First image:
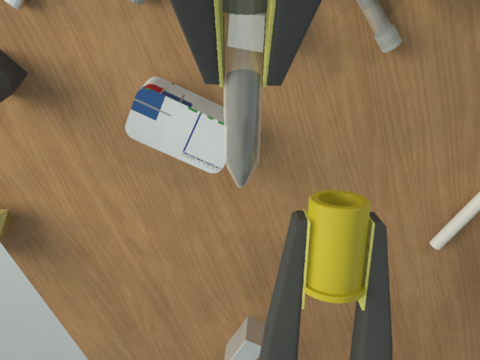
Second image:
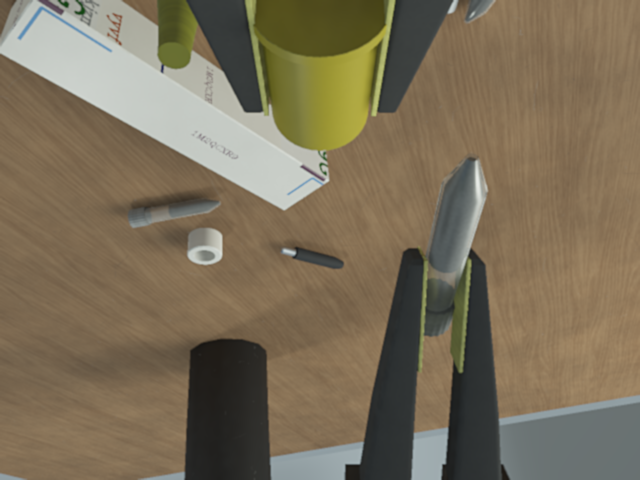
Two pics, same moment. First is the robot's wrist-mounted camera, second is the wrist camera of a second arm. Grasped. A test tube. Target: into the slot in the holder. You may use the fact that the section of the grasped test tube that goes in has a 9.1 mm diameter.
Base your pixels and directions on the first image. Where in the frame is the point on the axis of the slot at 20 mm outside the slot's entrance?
[345, 131]

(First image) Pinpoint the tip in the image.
[241, 185]

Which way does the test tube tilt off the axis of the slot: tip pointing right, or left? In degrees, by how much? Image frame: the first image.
Left, 2°

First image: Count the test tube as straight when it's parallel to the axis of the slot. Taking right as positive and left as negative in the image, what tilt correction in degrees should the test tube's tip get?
2°

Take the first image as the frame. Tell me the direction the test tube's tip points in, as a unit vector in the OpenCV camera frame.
[-0.01, 0.81, 0.59]

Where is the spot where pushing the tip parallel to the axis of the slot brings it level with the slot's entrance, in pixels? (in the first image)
[240, 204]

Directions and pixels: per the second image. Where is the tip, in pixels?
[472, 157]

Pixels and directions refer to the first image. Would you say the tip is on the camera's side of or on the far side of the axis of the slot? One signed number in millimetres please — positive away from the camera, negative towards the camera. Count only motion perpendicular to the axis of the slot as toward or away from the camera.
-10.4

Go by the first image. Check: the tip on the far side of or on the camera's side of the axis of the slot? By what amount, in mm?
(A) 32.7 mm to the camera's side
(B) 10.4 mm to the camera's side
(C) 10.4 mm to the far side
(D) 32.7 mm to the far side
B

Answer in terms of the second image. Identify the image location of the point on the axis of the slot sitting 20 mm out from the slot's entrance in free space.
[319, 161]

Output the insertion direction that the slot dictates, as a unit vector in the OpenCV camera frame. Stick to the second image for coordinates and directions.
[0.00, -0.34, -0.94]

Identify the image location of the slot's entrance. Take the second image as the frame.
[319, 109]

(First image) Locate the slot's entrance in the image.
[339, 198]

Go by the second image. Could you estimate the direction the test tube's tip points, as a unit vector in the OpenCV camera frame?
[0.00, -0.64, -0.77]

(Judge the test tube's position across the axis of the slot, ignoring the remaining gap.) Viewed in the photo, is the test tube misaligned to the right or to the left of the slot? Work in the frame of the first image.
Left

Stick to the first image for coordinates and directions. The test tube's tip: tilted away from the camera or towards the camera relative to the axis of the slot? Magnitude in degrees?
Away, 19°

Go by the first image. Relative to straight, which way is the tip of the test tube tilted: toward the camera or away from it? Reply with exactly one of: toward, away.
away

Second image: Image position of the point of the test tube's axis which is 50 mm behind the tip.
[433, 303]

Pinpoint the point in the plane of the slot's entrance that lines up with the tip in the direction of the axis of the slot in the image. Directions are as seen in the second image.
[480, 142]
